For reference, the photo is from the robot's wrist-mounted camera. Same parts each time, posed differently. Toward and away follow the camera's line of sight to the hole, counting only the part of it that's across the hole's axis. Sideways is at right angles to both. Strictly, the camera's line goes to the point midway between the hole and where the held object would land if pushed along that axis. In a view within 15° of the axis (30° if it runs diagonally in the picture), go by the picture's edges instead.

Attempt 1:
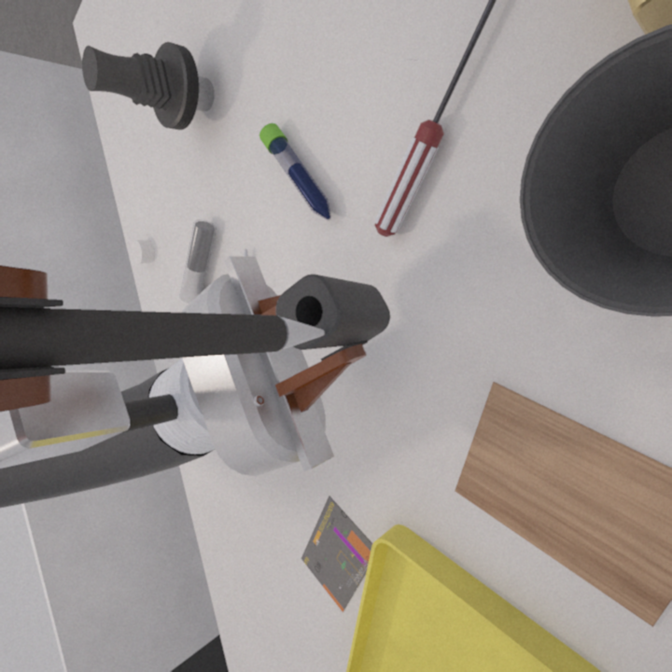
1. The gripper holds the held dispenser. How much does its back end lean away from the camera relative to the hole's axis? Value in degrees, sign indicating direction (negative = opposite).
7
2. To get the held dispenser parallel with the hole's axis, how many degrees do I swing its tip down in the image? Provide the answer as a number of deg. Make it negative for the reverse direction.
0
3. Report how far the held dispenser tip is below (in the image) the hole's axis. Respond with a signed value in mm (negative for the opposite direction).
7.1
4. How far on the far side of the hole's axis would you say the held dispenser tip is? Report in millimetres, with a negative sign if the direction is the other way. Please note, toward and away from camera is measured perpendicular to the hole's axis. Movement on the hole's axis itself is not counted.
-5.5
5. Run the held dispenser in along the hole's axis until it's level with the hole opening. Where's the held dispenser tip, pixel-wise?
[322, 332]

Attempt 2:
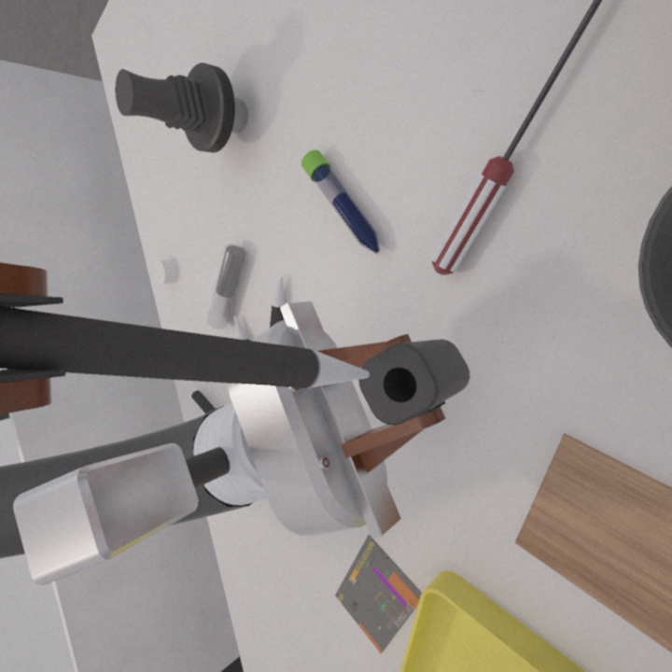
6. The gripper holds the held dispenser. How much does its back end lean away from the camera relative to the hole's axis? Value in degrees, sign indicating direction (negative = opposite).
18
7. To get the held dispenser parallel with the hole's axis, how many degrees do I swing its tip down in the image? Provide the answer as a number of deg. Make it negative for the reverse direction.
-14
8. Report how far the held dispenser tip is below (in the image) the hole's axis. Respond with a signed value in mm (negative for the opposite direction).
-5.9
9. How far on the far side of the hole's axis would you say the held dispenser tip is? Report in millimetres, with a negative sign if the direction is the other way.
6.2
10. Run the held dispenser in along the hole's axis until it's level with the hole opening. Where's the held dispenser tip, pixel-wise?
[377, 372]

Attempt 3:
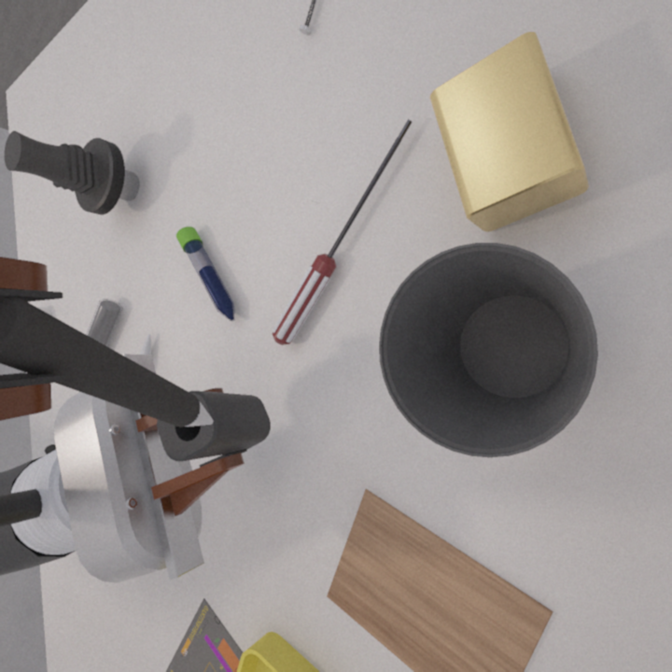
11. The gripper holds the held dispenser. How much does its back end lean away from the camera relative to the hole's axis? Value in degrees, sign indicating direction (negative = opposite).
-13
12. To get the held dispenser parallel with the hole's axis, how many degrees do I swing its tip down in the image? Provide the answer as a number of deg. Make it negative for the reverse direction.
-10
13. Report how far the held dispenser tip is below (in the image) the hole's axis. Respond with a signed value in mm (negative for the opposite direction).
-1.3
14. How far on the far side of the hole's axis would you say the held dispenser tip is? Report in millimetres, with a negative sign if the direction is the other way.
-10.1
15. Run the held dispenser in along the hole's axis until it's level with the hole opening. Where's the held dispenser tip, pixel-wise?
[211, 421]

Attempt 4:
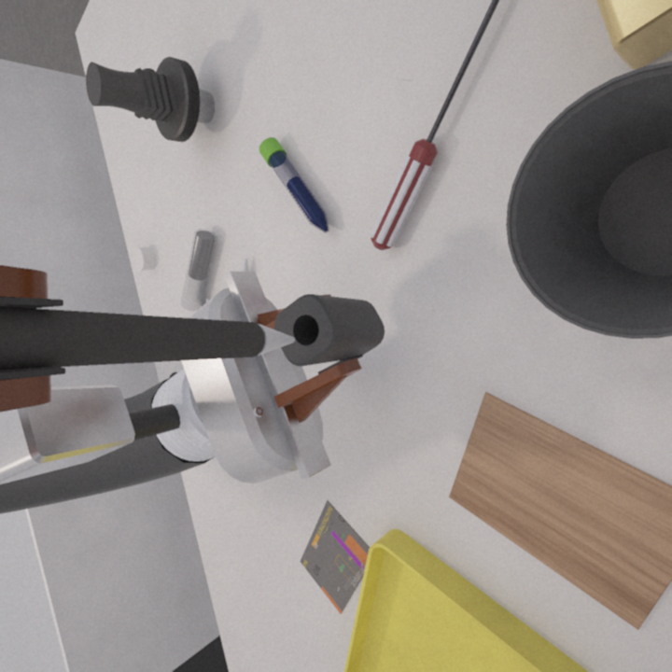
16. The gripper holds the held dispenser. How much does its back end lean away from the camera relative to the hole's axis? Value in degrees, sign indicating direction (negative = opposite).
-2
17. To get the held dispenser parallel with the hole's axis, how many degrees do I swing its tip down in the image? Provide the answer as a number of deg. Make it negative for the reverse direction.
-2
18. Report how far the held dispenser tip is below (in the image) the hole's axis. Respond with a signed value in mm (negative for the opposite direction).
3.3
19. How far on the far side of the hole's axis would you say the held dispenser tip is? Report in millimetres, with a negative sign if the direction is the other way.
2.6
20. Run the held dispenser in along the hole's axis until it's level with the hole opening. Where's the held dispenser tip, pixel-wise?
[300, 339]

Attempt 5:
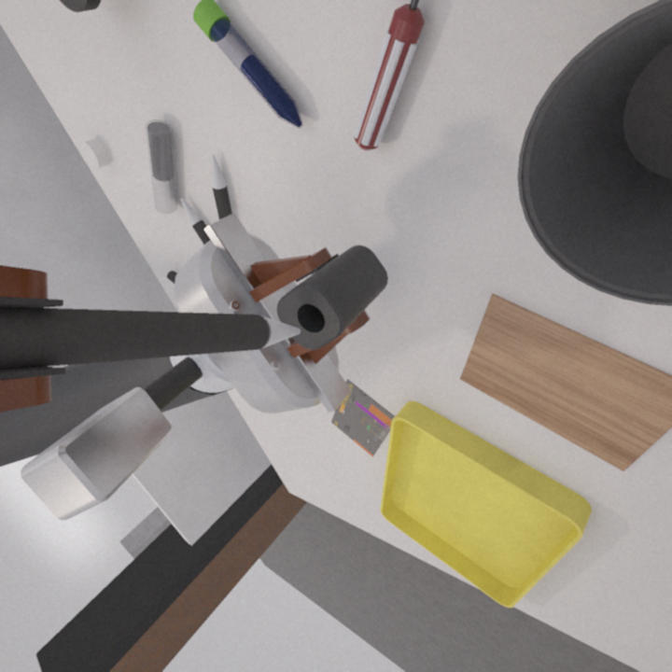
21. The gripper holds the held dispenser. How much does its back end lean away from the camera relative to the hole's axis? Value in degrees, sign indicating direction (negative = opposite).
-15
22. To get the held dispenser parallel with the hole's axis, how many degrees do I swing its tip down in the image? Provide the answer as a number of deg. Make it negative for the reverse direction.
-21
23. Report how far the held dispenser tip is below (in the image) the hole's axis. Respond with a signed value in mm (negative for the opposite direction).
0.4
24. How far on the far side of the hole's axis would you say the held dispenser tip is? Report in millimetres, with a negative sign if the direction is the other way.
5.0
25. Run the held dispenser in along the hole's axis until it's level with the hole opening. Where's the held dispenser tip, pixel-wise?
[303, 326]

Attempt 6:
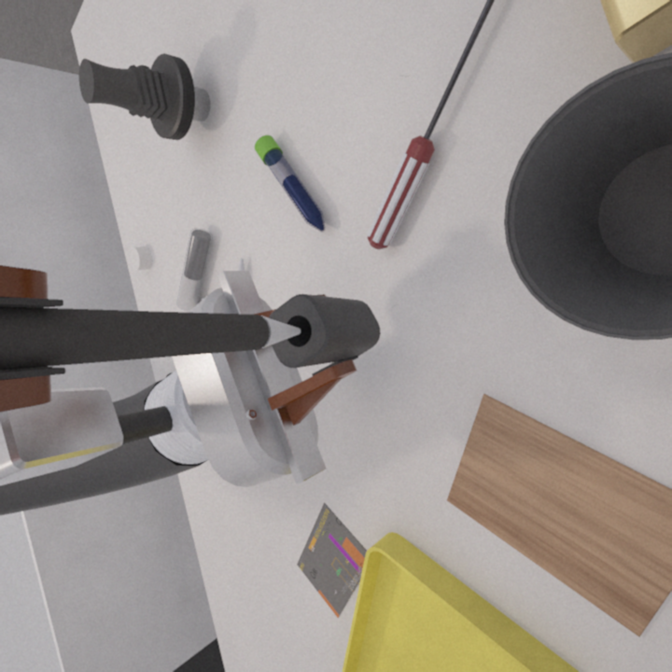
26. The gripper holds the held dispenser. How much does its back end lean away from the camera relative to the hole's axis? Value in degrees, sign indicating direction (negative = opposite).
0
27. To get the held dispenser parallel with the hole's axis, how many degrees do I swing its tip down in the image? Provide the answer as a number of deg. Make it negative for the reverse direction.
0
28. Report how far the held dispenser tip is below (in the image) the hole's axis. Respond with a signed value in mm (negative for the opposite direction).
0.0
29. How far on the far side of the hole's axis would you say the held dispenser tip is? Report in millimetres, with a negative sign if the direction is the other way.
0.0
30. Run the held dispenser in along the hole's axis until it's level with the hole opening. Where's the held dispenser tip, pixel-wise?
[298, 331]

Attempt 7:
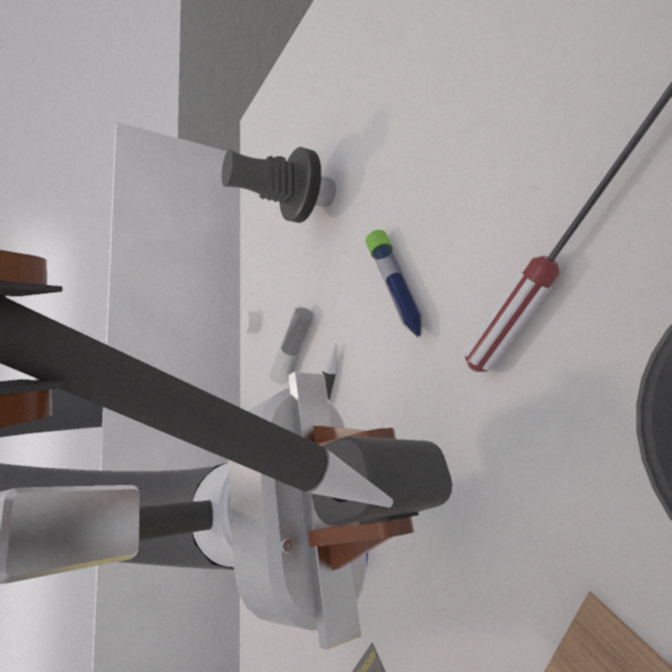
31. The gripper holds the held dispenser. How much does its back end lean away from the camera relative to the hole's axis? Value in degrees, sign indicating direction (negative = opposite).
16
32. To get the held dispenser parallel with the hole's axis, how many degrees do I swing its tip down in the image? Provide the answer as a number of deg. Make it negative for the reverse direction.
-23
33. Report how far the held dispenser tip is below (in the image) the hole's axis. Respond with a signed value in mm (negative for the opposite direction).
6.4
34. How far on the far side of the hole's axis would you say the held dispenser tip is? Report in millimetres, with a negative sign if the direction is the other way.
-19.9
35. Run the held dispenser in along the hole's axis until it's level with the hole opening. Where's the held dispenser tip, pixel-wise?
[399, 501]

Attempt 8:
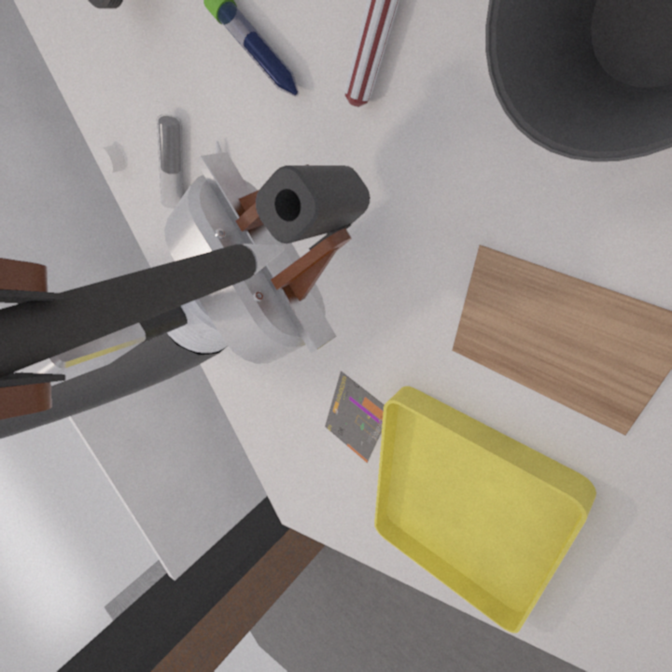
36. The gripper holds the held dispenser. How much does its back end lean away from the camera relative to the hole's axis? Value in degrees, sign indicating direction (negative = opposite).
-3
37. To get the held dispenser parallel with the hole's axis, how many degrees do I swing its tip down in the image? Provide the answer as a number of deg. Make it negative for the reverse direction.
1
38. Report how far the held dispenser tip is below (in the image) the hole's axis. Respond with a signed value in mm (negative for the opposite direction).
13.8
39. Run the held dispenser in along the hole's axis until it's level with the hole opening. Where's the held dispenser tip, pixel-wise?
[295, 244]
